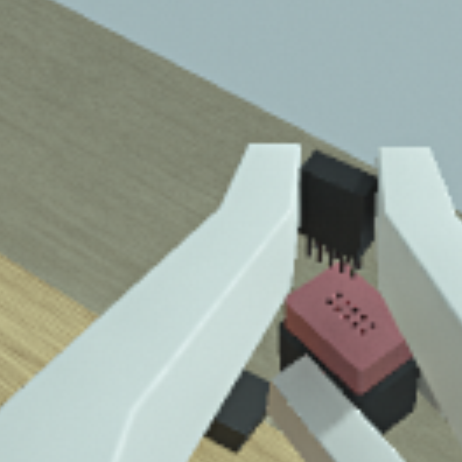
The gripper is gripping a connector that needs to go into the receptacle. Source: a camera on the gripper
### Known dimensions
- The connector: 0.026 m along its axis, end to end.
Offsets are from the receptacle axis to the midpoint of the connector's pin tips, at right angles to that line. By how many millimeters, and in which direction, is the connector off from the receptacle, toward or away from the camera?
3 mm away from the camera

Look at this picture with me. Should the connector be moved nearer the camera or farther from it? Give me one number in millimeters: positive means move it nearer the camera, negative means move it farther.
+3 mm

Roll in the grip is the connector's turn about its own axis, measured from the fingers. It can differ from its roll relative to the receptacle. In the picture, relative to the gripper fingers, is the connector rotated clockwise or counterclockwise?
It's rotated clockwise.

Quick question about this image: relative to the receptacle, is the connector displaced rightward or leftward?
It's displaced leftward.

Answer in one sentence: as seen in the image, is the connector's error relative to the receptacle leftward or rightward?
Its error is leftward.

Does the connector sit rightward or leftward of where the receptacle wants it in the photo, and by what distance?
Leftward, 4 mm

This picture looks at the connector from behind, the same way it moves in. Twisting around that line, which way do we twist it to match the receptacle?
Clockwise.
